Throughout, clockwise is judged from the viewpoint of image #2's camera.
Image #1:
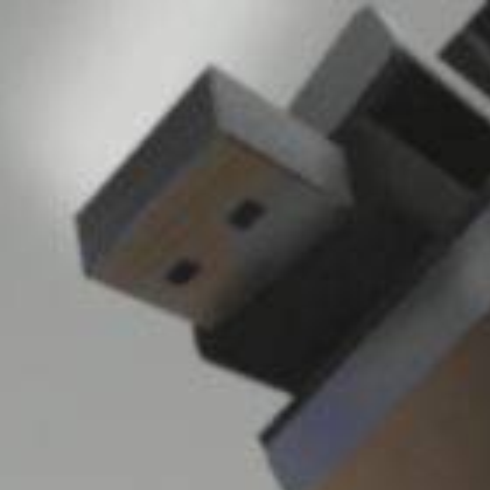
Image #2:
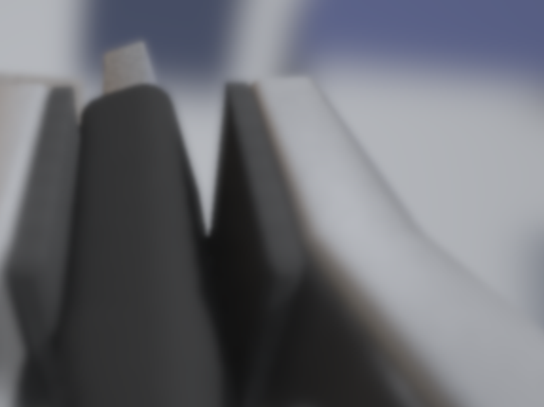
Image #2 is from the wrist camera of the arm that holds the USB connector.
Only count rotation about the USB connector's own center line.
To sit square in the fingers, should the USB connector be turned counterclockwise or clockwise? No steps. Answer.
Clockwise
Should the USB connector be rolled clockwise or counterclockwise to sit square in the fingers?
Clockwise
